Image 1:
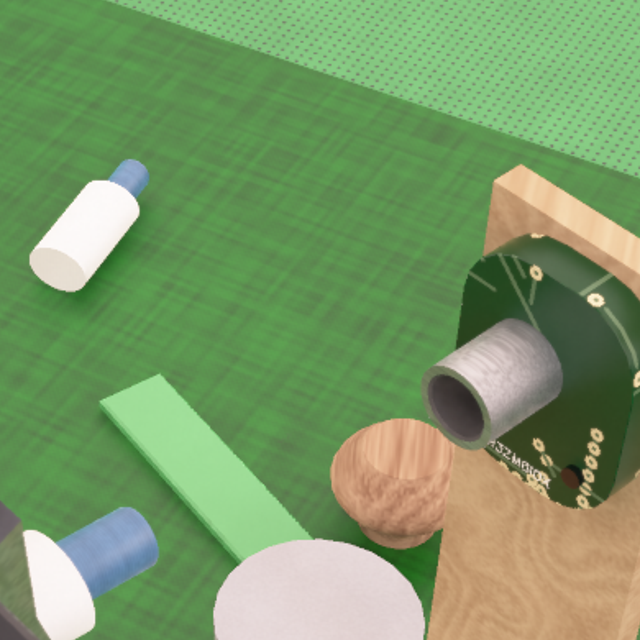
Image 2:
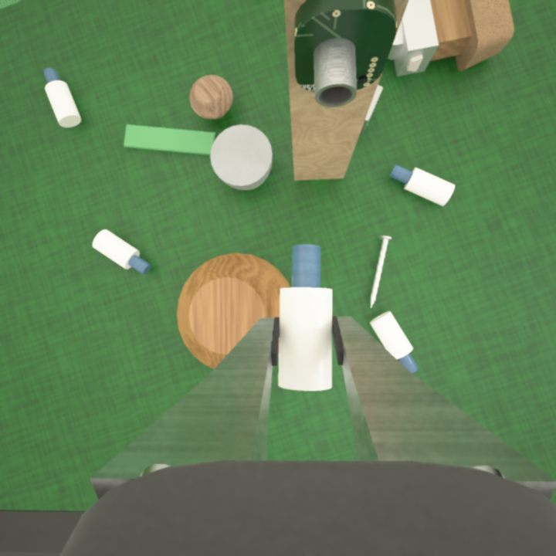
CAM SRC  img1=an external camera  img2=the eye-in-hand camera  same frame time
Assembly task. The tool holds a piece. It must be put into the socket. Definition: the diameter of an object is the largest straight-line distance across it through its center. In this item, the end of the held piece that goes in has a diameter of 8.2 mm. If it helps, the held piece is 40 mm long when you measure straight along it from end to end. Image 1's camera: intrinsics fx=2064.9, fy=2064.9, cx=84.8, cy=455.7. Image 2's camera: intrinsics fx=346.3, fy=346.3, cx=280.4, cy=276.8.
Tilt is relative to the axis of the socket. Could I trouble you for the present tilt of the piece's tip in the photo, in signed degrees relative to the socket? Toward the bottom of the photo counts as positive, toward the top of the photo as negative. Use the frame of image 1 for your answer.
+3°

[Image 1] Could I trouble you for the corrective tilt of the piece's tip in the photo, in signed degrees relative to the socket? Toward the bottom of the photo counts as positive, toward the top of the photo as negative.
-3°

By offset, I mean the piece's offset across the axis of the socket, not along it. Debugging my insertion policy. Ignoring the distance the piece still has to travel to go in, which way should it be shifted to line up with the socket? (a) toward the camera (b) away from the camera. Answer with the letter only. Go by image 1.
a

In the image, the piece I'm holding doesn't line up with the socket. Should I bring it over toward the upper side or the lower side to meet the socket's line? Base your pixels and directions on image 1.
lower

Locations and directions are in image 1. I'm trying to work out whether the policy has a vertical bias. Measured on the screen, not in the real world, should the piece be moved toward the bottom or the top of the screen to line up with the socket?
Bottom
